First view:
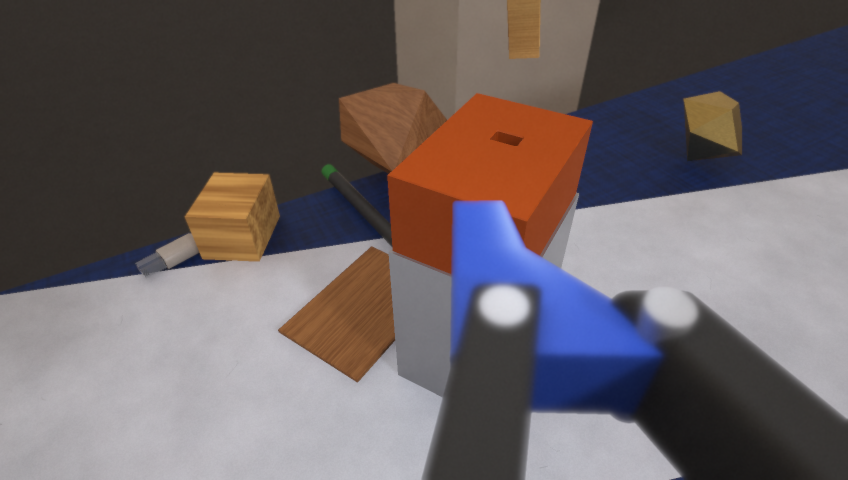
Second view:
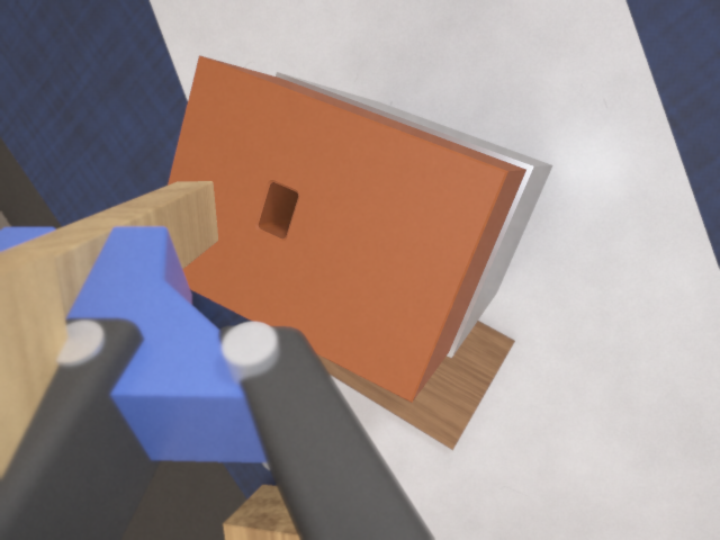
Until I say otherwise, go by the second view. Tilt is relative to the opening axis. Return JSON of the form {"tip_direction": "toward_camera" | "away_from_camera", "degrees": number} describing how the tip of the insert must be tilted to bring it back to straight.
{"tip_direction": "toward_camera", "degrees": 16}
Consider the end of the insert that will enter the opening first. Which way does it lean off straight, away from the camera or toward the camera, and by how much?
Away from the camera, 16°
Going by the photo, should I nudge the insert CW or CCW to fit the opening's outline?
Nudge it 20° CW.
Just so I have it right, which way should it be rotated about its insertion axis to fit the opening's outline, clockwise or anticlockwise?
Clockwise
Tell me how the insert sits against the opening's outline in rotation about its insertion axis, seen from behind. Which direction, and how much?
Counterclockwise, 20 degrees
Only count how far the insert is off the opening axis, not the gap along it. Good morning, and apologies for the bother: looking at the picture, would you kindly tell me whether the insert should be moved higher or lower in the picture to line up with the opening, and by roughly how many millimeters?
Lower, by 2 mm
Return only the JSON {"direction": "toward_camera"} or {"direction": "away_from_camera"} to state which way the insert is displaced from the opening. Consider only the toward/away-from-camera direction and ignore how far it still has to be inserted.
{"direction": "toward_camera"}
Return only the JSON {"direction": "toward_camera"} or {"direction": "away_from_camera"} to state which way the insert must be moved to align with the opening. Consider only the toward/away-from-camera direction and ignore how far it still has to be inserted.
{"direction": "away_from_camera"}
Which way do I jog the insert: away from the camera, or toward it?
away
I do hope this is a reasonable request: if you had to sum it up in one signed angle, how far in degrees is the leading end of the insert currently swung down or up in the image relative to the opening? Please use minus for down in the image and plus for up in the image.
+9°
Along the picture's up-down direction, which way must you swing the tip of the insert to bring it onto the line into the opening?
Downward
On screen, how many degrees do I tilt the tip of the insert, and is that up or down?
9°, down
